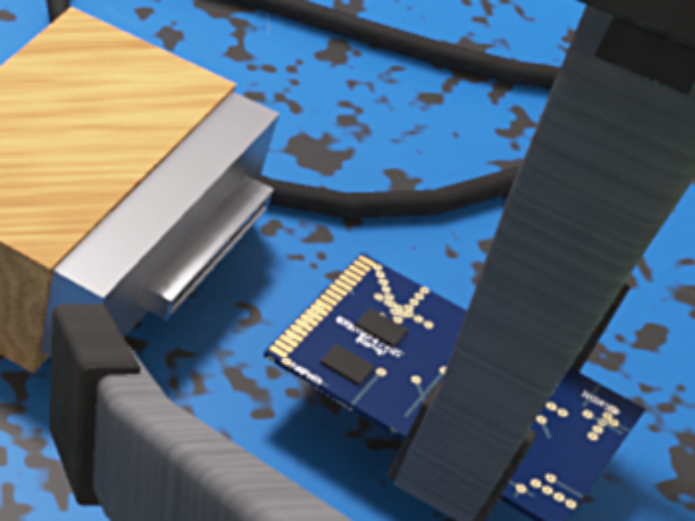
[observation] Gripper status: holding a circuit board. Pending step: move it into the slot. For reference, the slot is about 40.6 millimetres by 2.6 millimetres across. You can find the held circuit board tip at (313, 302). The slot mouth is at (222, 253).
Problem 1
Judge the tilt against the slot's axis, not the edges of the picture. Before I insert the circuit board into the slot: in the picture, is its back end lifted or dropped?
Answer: Dropped
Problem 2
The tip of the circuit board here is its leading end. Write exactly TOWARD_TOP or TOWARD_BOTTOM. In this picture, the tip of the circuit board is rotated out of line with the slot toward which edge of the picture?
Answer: TOWARD_TOP
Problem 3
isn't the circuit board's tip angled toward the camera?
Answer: no
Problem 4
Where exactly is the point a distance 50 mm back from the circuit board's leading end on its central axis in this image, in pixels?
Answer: (534, 430)
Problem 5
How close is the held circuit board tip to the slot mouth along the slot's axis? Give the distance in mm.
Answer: 22 mm
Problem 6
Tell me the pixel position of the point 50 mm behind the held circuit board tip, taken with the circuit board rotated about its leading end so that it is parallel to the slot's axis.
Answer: (540, 421)
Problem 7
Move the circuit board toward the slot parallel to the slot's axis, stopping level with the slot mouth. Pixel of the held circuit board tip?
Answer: (221, 254)
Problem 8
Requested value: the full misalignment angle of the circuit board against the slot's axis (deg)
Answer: 4°
